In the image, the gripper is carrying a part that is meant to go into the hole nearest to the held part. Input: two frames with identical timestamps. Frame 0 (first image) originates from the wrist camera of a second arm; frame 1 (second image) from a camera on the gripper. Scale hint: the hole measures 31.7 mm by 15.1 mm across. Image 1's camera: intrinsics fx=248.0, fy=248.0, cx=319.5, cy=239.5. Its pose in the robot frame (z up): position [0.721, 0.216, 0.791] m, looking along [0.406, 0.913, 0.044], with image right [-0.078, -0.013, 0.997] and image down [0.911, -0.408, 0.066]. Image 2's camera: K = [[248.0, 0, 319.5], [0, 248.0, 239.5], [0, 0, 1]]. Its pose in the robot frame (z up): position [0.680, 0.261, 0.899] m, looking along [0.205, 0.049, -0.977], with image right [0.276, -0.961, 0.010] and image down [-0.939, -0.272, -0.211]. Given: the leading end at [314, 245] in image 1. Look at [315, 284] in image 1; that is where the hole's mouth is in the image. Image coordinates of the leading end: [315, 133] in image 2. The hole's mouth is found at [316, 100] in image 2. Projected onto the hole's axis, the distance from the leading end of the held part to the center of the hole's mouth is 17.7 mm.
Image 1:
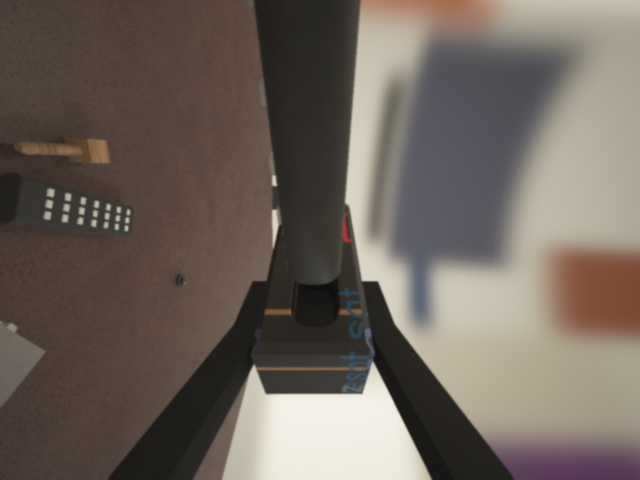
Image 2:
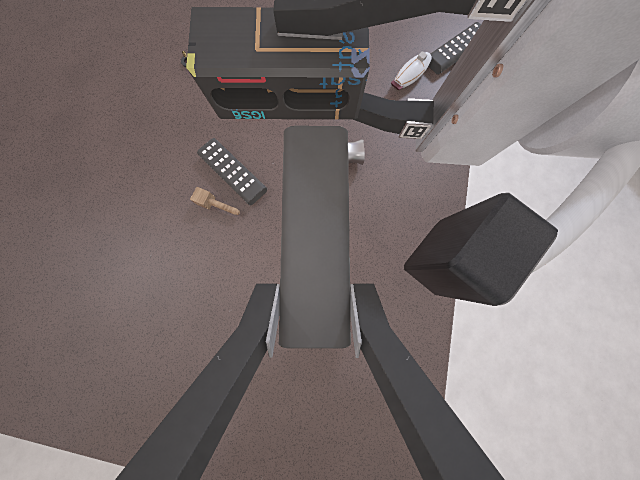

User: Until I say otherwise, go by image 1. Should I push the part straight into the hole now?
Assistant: Yes. It's lined up and straight, so slide it straight in.
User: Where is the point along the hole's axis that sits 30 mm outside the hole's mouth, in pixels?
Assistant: [313, 210]
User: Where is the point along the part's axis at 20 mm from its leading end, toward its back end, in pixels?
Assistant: [313, 184]
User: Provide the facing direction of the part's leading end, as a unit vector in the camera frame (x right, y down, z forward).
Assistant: [0.00, 0.77, 0.64]
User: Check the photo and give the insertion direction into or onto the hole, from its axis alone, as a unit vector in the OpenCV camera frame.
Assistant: [0.00, 0.77, 0.64]
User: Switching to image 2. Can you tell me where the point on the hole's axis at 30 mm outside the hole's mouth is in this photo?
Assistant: [315, 157]
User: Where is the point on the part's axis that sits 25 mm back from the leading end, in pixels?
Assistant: [315, 182]
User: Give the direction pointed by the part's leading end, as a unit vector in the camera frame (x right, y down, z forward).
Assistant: [0.00, -0.99, 0.13]
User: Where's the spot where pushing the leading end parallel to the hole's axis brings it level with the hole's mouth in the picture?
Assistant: [316, 100]
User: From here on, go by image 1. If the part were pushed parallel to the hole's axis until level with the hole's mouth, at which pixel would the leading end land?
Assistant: [315, 284]
